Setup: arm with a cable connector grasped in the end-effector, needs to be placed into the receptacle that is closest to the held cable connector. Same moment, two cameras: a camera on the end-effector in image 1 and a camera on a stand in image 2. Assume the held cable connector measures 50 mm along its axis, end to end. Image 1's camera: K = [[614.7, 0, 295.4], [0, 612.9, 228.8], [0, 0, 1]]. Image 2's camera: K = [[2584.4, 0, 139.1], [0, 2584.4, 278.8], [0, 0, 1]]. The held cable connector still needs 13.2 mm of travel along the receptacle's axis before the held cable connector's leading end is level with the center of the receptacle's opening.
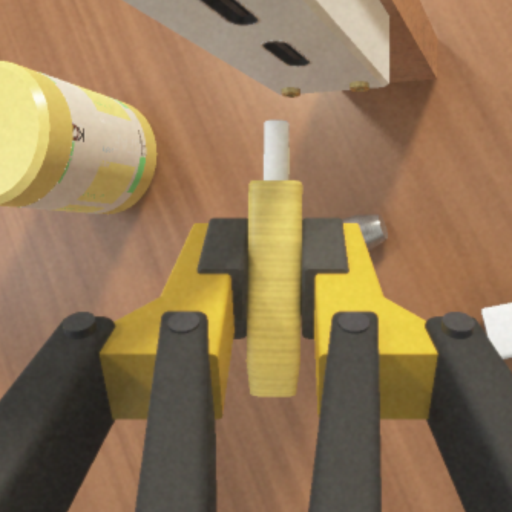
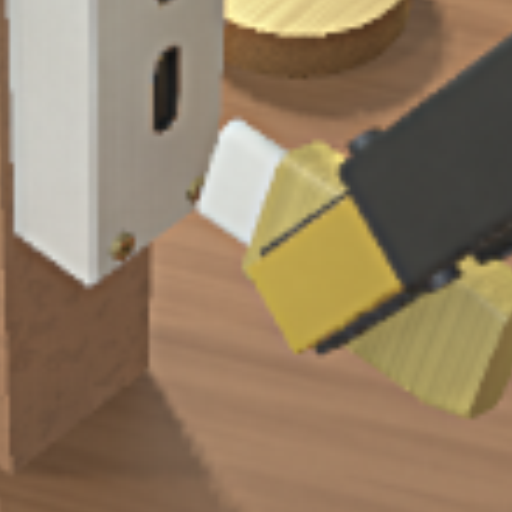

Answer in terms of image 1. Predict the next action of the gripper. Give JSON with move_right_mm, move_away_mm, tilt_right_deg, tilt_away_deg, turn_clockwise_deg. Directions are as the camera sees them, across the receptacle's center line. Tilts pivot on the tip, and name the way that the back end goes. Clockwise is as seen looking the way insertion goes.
{"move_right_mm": 1.7, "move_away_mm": -4.4, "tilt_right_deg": 0, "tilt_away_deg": 0, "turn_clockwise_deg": -21}

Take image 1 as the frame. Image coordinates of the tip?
(277, 127)

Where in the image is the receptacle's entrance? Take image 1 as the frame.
(287, 54)

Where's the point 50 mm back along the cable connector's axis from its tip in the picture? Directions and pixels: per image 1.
(274, 383)

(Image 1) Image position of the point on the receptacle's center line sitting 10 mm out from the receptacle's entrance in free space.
(286, 106)

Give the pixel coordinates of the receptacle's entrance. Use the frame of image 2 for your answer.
(166, 90)

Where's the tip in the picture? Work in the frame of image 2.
(218, 165)

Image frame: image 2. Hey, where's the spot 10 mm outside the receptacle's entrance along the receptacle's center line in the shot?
(218, 125)

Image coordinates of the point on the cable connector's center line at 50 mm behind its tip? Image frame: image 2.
(501, 359)

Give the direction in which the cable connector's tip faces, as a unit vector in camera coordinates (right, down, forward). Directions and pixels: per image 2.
[-0.72, -0.52, 0.46]

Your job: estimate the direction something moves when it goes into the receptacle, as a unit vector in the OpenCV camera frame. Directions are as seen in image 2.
[-0.72, -0.52, 0.46]

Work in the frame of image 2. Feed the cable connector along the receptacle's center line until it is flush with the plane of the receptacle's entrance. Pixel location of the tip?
(149, 118)

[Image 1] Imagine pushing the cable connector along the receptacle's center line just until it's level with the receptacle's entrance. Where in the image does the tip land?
(278, 61)
